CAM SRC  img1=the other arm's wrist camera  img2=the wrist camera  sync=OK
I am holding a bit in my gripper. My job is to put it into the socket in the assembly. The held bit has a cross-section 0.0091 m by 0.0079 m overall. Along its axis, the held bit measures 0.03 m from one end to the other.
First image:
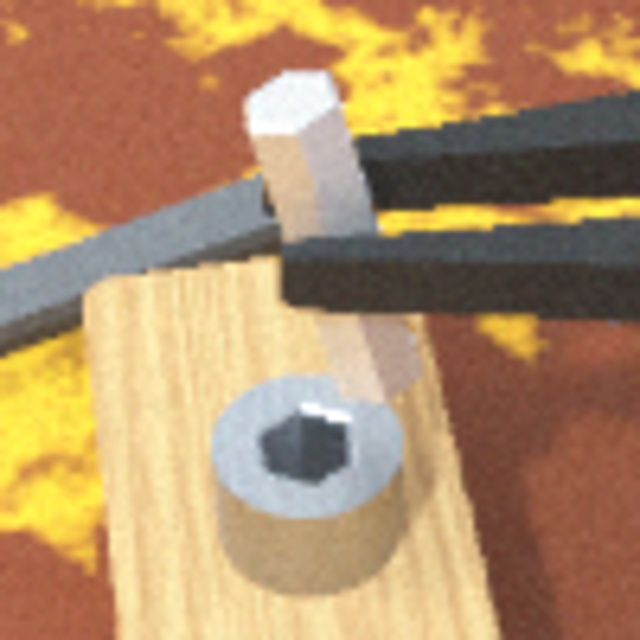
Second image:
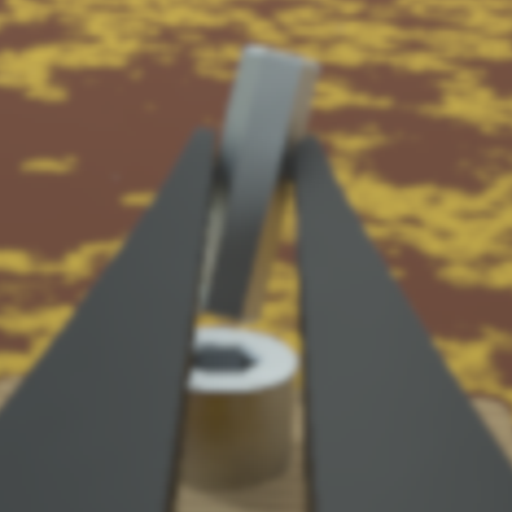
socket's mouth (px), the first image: [306, 443]
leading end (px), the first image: [380, 377]
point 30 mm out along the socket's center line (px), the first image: [298, 207]
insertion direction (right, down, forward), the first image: [0.06, 0.62, 0.78]
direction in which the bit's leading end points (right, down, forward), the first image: [0.30, 0.71, 0.63]
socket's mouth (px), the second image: [220, 357]
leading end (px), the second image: [220, 315]
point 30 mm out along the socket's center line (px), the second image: [230, 111]
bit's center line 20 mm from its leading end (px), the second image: [261, 142]
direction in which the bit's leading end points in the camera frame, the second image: [-0.23, 0.97, -0.11]
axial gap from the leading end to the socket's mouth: 7.9 mm
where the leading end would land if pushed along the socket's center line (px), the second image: [218, 382]
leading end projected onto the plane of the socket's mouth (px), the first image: [380, 434]

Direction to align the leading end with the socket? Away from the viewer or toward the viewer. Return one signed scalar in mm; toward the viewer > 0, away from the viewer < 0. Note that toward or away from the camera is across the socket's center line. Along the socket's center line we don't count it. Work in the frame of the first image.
0.9

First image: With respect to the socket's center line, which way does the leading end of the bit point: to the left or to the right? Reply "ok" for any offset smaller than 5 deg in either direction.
right

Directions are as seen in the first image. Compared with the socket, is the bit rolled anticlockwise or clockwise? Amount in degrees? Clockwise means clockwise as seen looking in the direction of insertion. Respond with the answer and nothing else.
0.0 deg

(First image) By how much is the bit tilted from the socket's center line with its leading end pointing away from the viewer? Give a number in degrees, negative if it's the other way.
-9.5

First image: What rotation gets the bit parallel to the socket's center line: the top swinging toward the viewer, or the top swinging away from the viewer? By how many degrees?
9.5 deg toward

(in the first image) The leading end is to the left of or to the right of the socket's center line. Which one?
right

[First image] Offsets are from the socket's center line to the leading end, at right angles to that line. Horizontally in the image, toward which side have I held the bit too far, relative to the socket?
The right.
